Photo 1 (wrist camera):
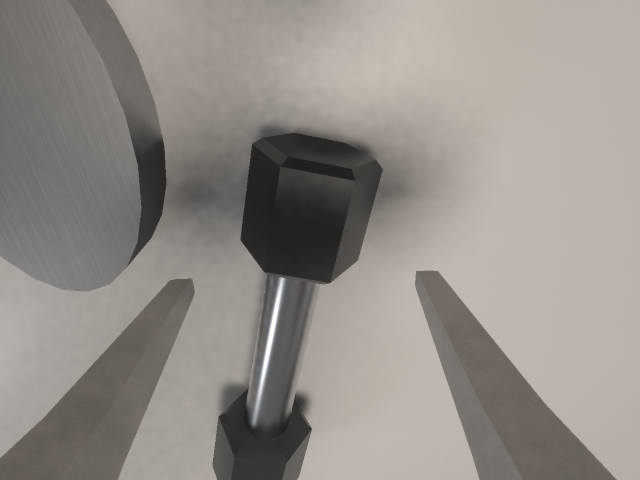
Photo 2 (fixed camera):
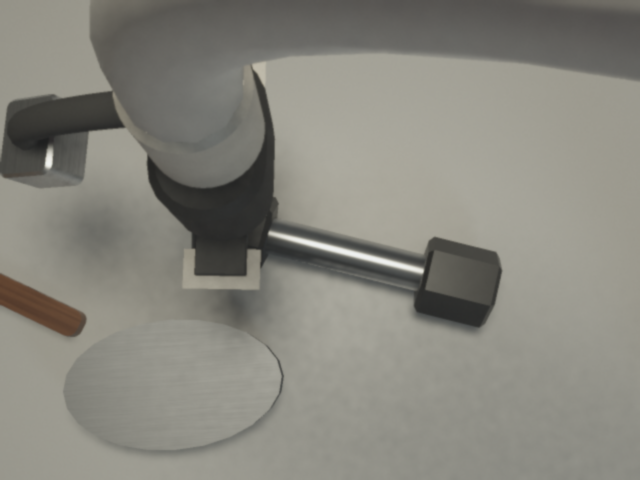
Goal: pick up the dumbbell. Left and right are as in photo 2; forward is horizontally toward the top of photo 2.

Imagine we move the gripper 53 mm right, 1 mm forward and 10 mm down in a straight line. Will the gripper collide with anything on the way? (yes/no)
no
